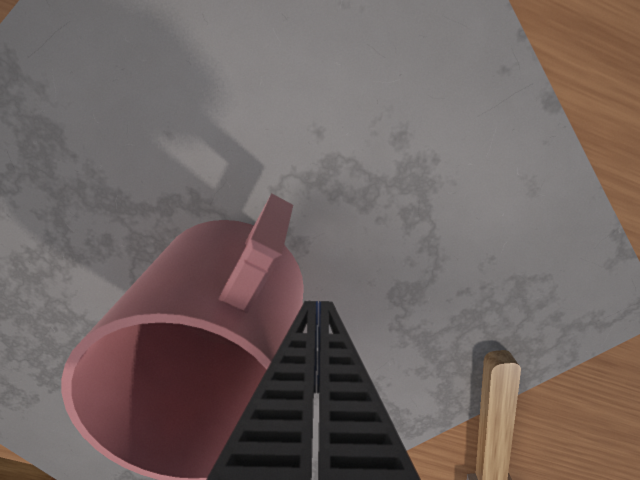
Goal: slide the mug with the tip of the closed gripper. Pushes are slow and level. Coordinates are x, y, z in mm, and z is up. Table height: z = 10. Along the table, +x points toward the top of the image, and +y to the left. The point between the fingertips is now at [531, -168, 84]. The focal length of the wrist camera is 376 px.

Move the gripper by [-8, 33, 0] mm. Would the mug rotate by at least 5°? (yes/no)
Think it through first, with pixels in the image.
The push goes from [318, 305] to [233, 323].
In the image, it goes mostly left.
The center of mass is at [219, 317]. Projected to the push's height, it's at [197, 368].
The push's line passes above the center of mass.
Pushing left, above the center of mass, turns it counterclockwise.
Answer: yes
